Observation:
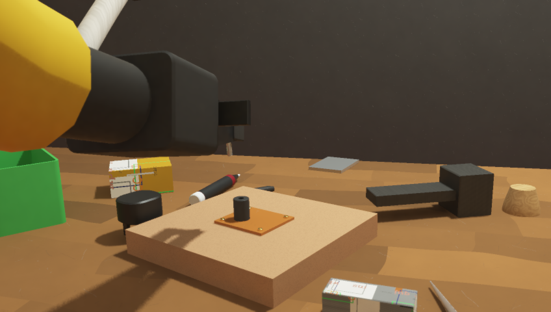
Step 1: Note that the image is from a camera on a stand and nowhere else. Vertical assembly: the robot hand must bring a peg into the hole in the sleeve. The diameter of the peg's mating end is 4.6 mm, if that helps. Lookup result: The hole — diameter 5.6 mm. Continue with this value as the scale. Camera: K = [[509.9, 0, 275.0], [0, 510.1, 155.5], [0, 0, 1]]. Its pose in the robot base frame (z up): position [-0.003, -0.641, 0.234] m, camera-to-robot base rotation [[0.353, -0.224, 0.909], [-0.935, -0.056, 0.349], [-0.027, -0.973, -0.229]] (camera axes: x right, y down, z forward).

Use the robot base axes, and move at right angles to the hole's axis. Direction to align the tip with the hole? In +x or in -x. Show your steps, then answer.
Move right ≈ 8.0 mm, along [0.43, -0.90, 0.00]
Move away from the camera ≈ 7.1 mm, along [0.90, 0.43, 0.00]
x: 8.0 × 0.43 + 7.1 × 0.9 = 9.8 mm
Answer: +x

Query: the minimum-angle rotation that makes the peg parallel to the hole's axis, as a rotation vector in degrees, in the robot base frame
[4, 0, 0]

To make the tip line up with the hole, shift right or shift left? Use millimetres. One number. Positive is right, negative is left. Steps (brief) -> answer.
Tip at (230, 155), hole at (241, 198)
Gap along the axis ≈ 41.8 mm
Pushed straight in, it lands at (232, 201)
Its miss has a component of 8.9 px left
Scale that way ≈ 1.11 px/mm
Offset = 8.9 / 1.11 = 8.0 mm
Answer: 8.0

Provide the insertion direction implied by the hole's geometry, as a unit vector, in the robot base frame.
[0.00, 0.00, -1.00]

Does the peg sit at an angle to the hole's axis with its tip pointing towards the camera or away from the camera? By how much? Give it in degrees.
Hard to tell from this view: somewhere between 40° towards and 8° away. A closer look or another angle would help.

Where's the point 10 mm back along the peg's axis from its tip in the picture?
(228, 144)

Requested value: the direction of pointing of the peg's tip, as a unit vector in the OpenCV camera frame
[0.09, 0.97, 0.21]
